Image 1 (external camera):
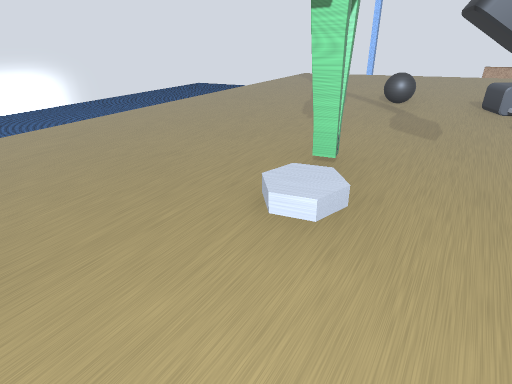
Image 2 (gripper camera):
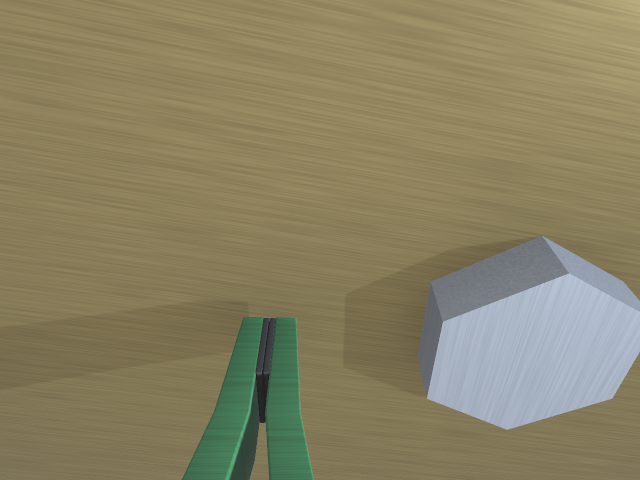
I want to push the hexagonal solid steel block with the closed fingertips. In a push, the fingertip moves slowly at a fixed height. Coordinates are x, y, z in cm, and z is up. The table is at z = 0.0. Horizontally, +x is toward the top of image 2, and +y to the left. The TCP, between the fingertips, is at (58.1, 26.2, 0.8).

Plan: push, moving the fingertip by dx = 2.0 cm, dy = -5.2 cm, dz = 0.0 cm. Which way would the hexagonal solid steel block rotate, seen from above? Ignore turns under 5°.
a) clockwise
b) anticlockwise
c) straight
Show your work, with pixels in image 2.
The push goes from (271, 343) to (502, 282).
In image 2, it goes mostly right.
The center of mass is at (523, 341). Projected to the push's height, it's at (525, 345).
The push's line passes above the center of mass.
Pushing right, above the center of mass, turns it clockwise.
Answer: a

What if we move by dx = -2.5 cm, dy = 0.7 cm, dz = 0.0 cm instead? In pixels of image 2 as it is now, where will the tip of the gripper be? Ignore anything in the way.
(252, 406)

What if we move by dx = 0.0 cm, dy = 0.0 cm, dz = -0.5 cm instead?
(272, 328)

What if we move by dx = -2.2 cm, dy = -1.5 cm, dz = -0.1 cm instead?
(330, 395)
